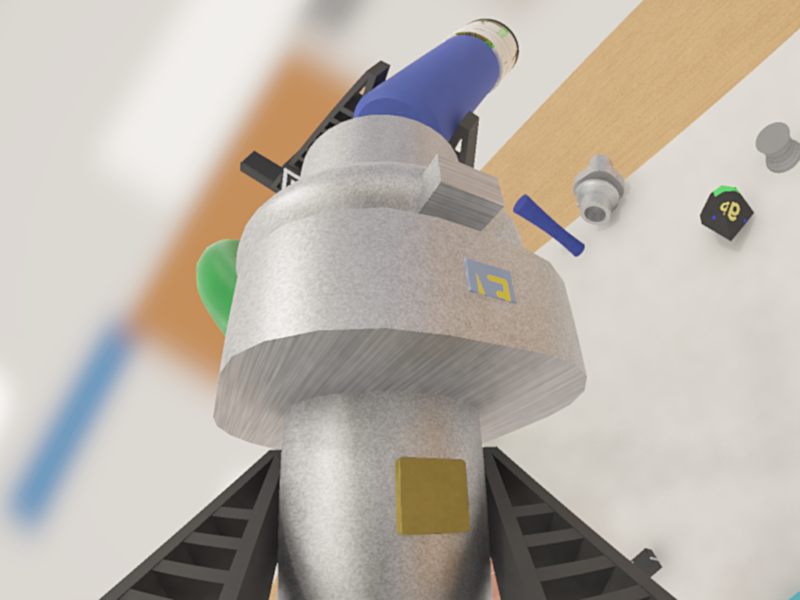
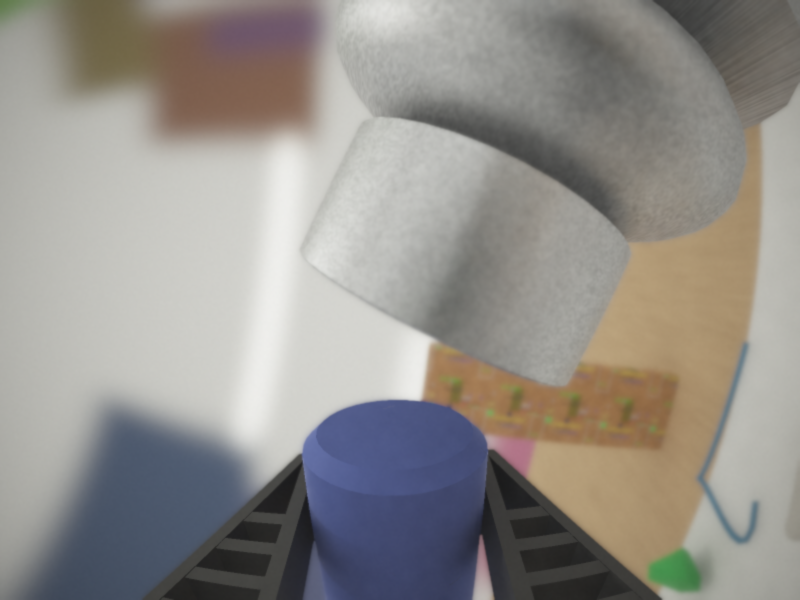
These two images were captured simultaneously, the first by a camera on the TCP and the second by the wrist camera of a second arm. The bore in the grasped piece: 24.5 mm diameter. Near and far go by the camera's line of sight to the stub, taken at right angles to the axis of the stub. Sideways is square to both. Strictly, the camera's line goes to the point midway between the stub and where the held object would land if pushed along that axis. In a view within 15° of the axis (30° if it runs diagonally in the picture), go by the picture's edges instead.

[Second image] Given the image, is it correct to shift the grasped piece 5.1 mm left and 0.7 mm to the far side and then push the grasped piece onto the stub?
Not yet. Swing the grasped piece's rear end 27 degrees left and 3 degrees to the near side, pivoting on its leading end. Then make that move, and push it straight on.

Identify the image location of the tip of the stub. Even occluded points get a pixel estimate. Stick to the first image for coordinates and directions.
[392, 135]

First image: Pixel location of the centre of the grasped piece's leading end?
[381, 179]

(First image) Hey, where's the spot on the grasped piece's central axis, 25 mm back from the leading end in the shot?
[380, 272]

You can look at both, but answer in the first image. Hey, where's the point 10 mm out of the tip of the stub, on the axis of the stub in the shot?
[373, 154]

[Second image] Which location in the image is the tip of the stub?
[394, 428]

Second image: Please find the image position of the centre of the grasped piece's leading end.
[435, 313]

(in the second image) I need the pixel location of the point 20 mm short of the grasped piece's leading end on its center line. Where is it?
[509, 160]

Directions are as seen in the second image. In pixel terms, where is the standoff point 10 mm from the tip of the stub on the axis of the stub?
[392, 354]

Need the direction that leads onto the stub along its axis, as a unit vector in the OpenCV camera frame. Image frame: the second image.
[0.02, 0.99, 0.17]

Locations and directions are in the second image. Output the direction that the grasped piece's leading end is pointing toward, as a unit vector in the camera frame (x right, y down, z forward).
[-0.44, 0.89, 0.12]

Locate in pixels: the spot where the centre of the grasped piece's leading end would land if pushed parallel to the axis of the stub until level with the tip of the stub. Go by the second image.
[434, 430]

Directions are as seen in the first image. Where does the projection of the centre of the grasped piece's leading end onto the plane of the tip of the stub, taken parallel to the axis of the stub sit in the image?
[409, 148]
